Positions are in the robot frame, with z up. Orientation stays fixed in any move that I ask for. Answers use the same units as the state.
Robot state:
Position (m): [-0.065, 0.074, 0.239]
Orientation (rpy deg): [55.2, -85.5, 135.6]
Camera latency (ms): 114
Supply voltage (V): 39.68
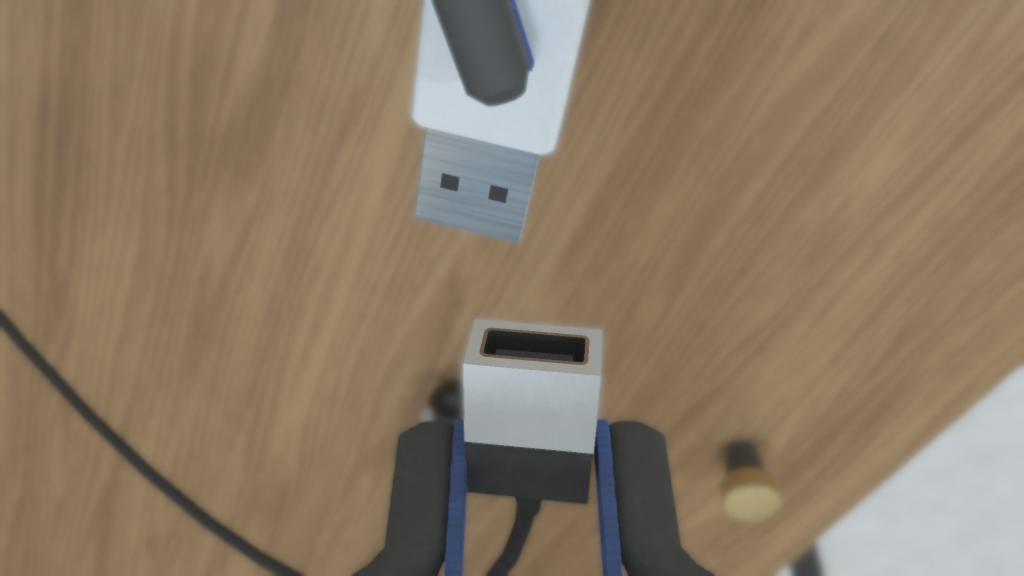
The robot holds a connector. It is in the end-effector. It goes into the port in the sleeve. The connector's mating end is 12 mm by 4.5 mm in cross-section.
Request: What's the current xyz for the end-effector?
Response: [-0.065, 0.074, 0.239]
